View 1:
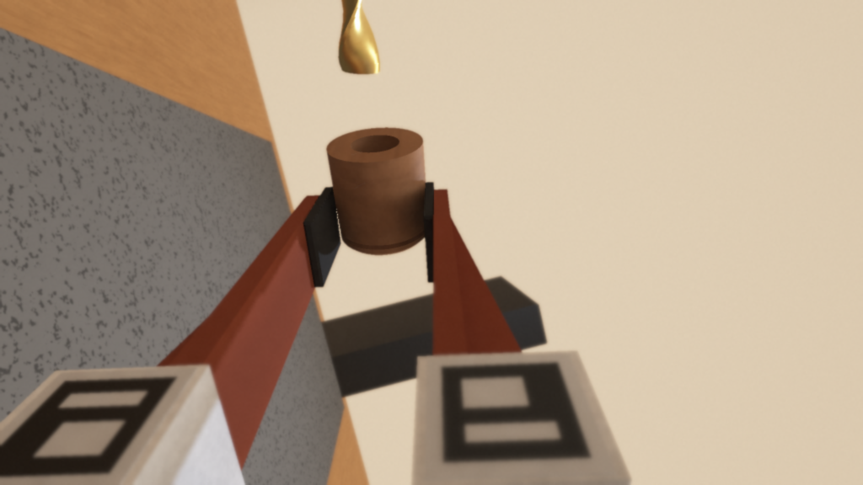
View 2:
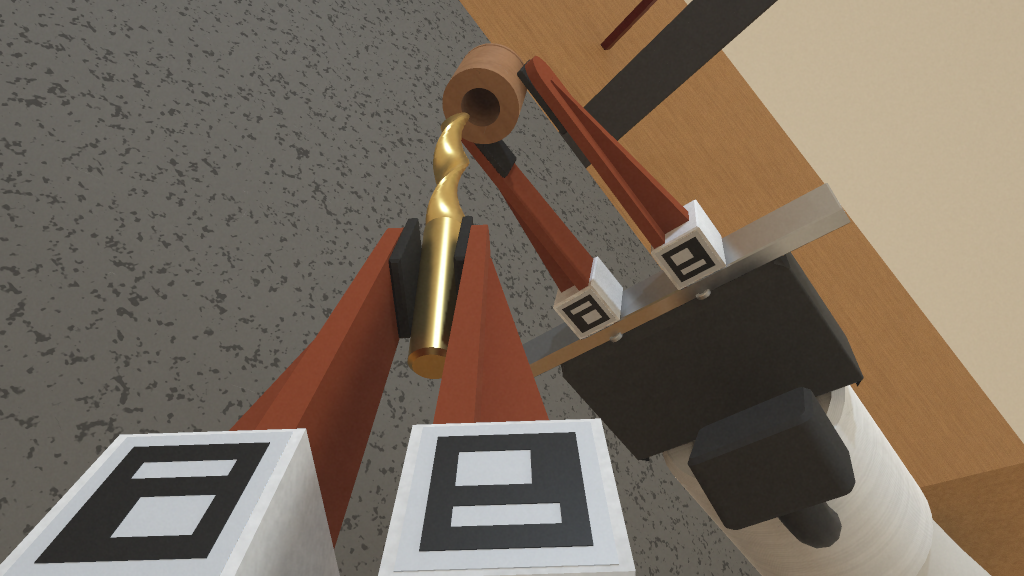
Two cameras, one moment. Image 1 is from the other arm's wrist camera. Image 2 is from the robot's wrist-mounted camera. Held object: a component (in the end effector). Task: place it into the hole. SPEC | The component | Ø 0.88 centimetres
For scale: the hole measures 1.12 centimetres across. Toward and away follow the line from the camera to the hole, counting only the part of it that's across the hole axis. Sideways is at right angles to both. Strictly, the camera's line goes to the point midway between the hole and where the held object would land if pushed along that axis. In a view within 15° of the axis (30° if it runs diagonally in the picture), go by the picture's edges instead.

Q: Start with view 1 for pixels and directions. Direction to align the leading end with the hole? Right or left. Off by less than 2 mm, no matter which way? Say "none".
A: none

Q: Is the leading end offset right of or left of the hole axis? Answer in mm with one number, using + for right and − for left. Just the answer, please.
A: -1

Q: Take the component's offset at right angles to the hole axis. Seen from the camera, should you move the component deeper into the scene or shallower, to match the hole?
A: Shallower

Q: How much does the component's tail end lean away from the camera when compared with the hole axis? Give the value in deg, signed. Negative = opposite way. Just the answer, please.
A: -12

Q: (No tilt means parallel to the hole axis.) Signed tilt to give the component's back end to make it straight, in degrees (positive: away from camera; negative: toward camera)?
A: +12°

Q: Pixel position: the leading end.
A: (360, 70)

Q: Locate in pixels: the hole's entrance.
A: (374, 143)

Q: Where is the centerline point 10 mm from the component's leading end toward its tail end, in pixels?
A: (354, 23)

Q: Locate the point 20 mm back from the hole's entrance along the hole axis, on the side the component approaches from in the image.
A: (364, 50)

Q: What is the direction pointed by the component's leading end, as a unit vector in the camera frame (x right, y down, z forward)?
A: [0.03, 0.72, 0.69]

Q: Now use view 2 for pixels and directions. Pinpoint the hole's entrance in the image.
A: (480, 107)

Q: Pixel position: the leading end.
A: (454, 122)

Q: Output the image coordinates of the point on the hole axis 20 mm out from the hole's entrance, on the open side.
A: (466, 137)

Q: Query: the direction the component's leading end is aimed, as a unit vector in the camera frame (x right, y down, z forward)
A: [-0.02, -0.72, 0.69]

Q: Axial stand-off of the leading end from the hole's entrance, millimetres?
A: 15 mm

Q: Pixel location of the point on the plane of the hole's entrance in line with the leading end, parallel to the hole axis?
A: (466, 100)

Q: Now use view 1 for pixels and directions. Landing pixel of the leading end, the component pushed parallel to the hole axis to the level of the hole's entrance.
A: (368, 137)

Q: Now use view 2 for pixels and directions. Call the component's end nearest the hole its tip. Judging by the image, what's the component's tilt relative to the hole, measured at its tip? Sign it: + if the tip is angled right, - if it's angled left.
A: -11°
